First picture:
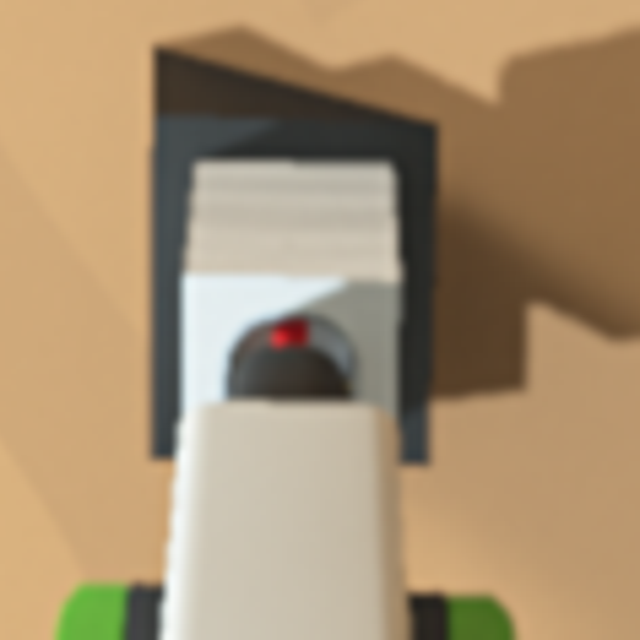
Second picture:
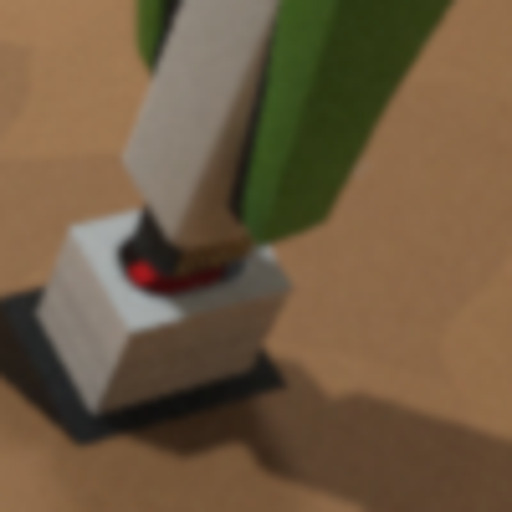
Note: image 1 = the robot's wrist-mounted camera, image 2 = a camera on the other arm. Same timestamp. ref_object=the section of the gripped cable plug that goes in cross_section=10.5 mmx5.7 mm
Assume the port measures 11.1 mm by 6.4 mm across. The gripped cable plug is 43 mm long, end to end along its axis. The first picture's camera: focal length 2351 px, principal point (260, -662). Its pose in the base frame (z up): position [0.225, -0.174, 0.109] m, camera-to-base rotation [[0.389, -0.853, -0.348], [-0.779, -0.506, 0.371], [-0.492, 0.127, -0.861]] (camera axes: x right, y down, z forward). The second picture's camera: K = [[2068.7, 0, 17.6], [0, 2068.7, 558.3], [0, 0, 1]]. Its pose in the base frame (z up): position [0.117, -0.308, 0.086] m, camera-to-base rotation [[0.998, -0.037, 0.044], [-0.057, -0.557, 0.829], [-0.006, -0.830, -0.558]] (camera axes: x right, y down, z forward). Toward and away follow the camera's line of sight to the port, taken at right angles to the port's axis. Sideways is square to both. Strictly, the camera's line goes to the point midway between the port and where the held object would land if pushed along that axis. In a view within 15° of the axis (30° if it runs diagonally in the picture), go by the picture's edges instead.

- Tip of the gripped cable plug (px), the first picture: (289, 437)
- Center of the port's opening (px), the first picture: (289, 419)
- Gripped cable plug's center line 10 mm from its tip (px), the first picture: (287, 575)
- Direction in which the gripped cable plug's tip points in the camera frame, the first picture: [0.02, -0.16, 0.99]
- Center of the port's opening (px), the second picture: (182, 257)
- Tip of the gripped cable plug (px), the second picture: (193, 241)
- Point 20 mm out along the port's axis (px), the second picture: (263, 82)
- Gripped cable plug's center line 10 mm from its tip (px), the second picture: (231, 157)
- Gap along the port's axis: 2 mm
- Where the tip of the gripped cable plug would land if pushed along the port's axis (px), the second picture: (186, 257)
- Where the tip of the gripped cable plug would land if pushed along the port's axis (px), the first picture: (290, 413)
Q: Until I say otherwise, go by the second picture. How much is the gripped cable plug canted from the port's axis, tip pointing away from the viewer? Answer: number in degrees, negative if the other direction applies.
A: 0
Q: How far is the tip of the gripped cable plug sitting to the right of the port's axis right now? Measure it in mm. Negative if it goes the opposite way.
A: 0
